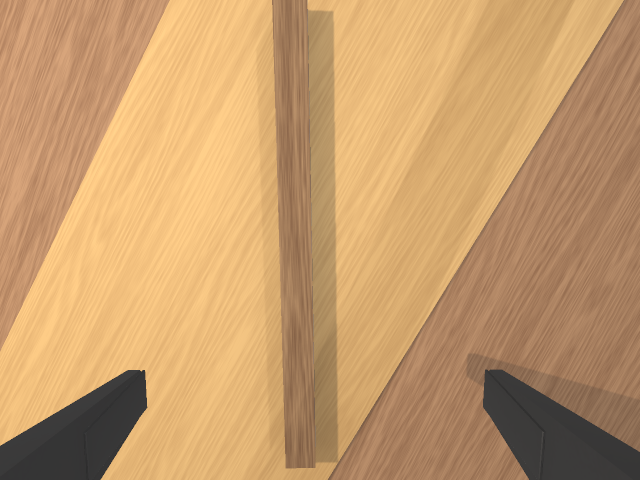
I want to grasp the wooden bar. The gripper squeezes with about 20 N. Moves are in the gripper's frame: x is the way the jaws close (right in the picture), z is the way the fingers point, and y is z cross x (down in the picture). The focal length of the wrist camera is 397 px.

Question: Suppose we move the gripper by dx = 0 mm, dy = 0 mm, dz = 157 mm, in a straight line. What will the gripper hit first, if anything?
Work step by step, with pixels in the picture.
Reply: Path of the gripper's tip: (315, 388) to (316, 267)
Height above the table: 147 mm to -10 mm
After 148 mm, a finger hits the table at (386, 262).
Answer: The table
